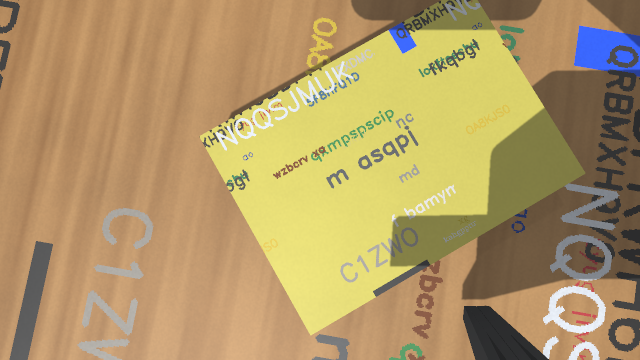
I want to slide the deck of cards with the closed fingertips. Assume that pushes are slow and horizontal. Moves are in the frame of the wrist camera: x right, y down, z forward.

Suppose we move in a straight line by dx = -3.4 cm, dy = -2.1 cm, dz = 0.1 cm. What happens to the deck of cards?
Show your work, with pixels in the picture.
The push goes from [475, 312] to [355, 237].
In the picture, it goes mostly left.
The center of mass is at [386, 158].
The push's line passes below the center of mass.
Pushing left, below the center of mass, turns it clockwise.
Answer: It slides, and turns clockwise by about 20° (seen from above).

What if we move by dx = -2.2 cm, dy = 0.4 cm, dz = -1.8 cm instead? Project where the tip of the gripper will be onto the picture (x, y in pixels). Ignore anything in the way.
[413, 353]
